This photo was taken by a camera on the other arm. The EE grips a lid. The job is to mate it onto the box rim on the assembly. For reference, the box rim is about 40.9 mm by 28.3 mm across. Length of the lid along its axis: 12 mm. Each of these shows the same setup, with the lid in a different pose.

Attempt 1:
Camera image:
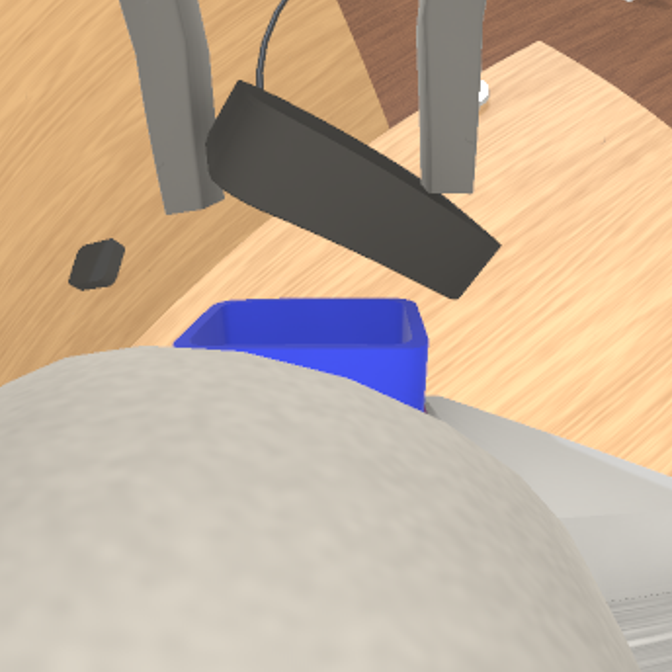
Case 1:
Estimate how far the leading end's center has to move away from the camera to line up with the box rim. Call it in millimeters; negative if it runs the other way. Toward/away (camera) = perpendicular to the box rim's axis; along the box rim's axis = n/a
-4.0

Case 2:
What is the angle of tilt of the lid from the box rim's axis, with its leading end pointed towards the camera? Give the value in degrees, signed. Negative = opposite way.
-10
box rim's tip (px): [304, 318]
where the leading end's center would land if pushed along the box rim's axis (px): [334, 311]

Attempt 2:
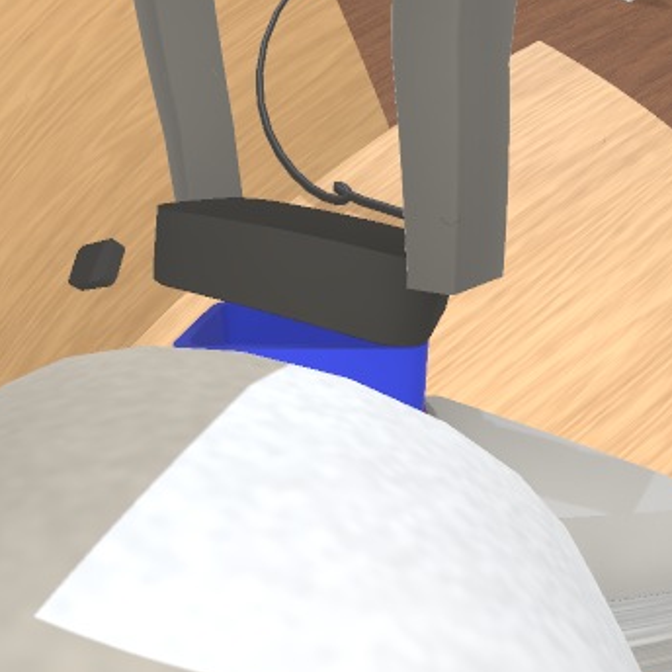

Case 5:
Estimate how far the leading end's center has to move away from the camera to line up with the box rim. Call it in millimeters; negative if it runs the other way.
-2.3

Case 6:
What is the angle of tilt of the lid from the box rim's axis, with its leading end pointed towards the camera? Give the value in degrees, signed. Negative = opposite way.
-2
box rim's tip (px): [304, 318]
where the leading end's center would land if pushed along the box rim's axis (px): [306, 314]

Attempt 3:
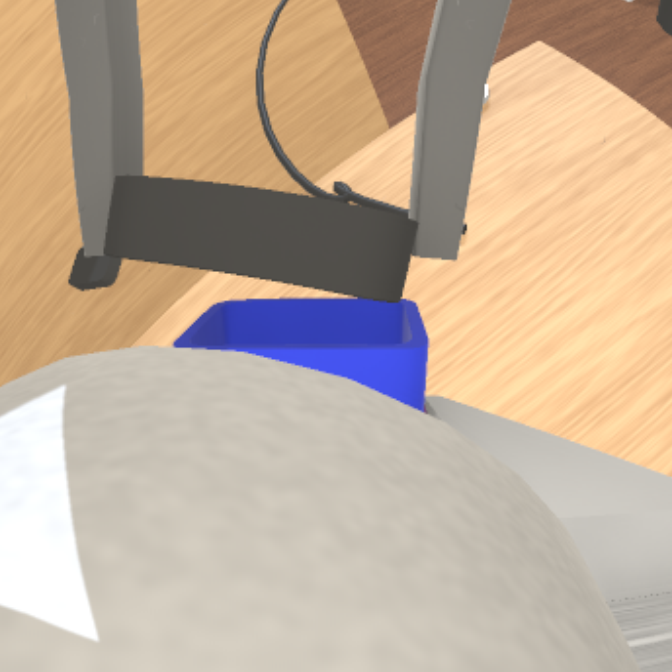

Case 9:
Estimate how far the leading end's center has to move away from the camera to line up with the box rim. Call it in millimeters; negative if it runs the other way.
-2.2

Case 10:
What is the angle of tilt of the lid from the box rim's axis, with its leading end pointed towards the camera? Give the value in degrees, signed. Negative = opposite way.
+7
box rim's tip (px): [304, 318]
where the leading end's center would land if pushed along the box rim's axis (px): [262, 318]

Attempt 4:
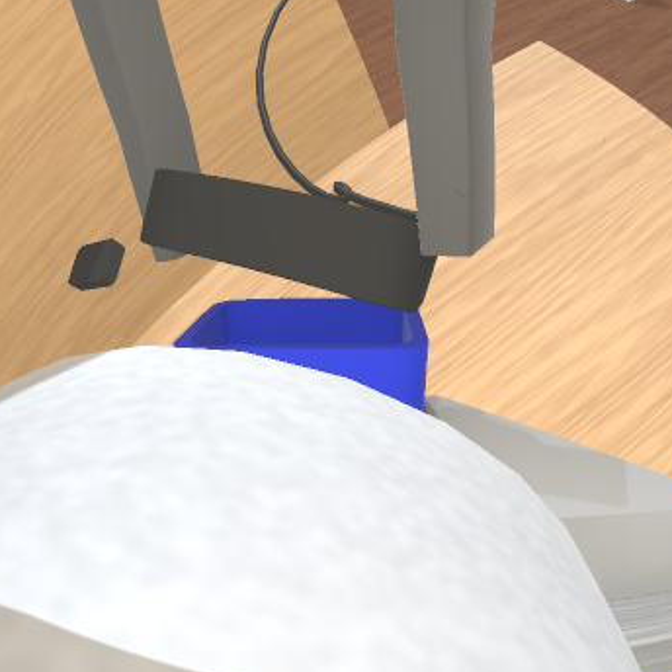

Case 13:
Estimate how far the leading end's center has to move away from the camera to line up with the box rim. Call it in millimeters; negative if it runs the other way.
-3.8

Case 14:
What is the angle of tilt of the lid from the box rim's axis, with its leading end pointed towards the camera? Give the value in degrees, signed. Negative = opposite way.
+7
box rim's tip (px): [304, 318]
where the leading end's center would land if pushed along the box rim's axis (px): [291, 313]

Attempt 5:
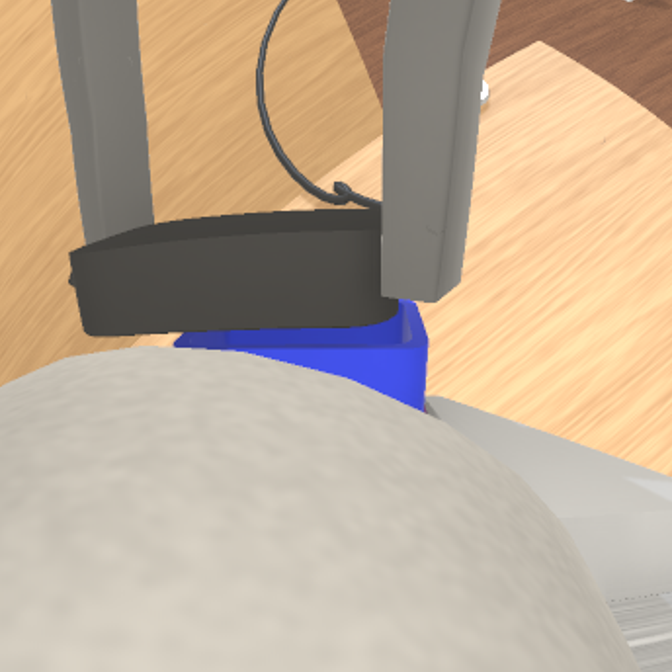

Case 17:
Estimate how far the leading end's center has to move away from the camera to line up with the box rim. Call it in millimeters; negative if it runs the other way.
+3.4

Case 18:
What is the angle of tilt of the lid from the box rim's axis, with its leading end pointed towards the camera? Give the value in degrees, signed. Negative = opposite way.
0
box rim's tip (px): [304, 318]
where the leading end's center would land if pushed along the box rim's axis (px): [249, 329]
